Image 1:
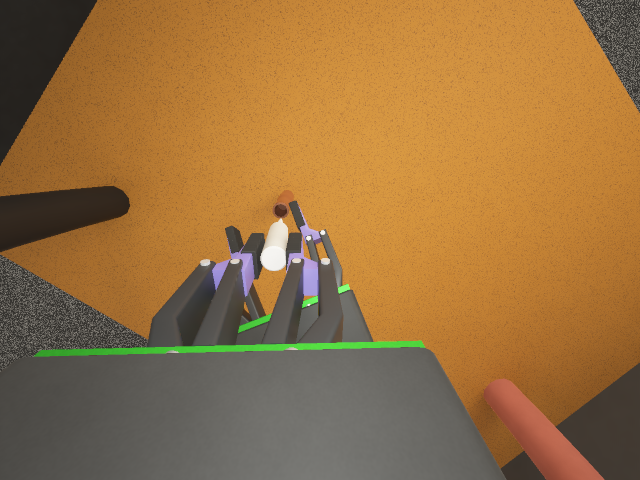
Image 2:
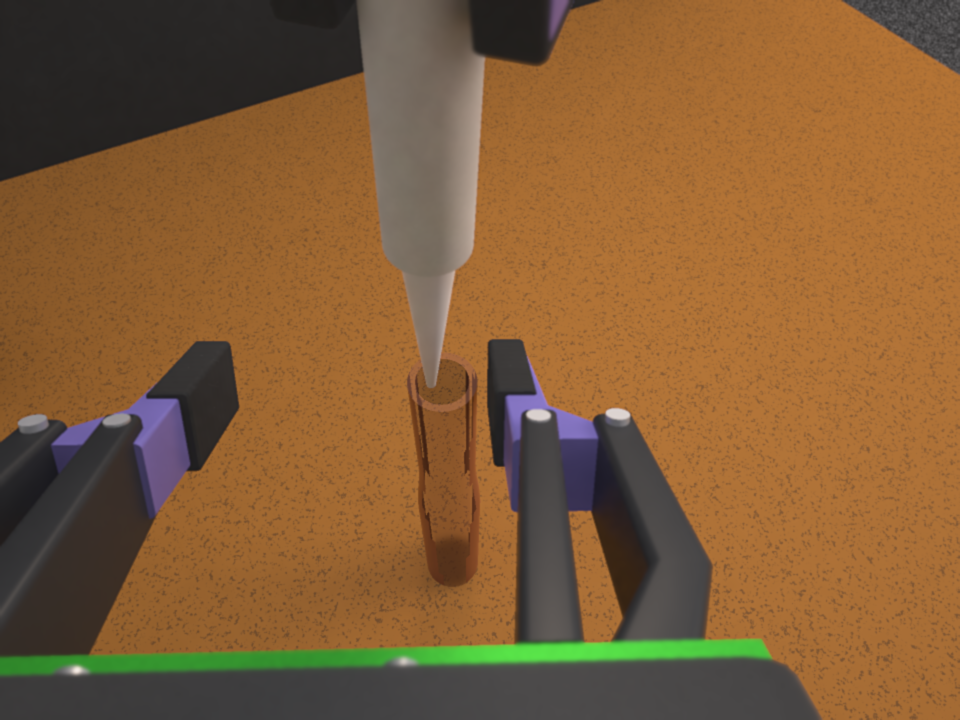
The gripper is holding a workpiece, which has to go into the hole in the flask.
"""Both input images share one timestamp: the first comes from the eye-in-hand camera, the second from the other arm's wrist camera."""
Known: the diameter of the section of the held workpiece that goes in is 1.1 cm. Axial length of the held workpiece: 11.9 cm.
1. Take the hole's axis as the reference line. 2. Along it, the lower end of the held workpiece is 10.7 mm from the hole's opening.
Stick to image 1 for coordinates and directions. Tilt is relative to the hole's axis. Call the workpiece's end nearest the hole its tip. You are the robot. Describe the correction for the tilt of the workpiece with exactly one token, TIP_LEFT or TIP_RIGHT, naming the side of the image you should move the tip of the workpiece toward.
TIP_RIGHT
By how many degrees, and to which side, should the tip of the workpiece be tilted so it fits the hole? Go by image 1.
2° to the right
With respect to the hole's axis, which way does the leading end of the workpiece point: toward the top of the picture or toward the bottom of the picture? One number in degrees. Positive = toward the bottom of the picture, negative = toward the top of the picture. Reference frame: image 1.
-1
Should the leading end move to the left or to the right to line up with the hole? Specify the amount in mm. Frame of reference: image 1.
1 mm left
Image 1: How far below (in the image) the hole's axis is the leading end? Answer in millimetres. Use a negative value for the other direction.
8
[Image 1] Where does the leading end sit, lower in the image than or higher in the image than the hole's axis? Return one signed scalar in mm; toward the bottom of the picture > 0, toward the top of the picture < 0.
8
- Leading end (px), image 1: [280, 219]
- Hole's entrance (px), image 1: [280, 210]
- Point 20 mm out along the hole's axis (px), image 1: [279, 213]
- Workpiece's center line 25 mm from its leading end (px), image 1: [279, 224]
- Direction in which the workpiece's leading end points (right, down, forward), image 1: [-0.12, -0.28, 0.95]
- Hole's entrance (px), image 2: [442, 381]
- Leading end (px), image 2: [431, 384]
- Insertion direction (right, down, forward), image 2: [-0.01, 0.56, 0.83]
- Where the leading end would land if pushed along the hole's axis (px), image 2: [433, 407]
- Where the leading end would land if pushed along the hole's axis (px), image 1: [281, 217]
